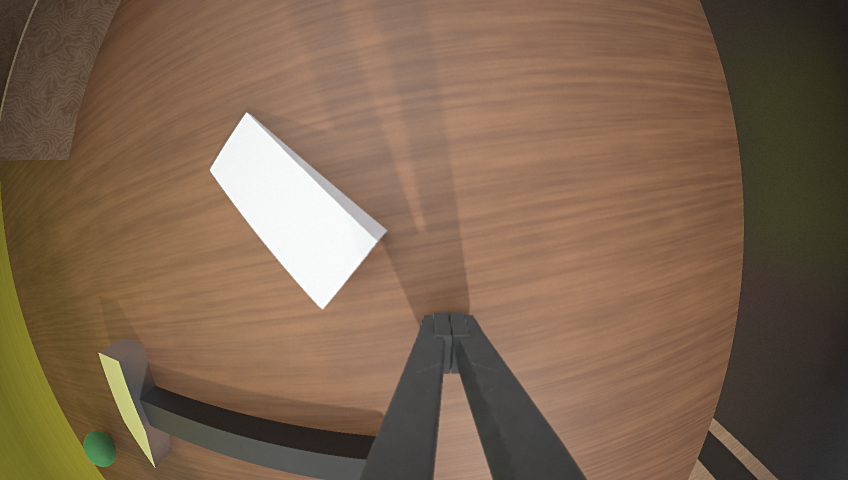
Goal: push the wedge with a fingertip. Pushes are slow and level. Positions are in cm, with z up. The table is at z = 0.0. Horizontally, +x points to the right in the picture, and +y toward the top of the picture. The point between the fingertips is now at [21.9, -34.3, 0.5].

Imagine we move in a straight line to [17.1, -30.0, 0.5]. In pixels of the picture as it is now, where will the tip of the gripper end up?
[341, 240]

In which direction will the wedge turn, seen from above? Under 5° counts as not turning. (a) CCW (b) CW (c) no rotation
c

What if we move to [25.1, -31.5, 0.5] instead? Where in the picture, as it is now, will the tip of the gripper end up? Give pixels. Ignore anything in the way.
[518, 273]

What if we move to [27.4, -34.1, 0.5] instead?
[559, 322]
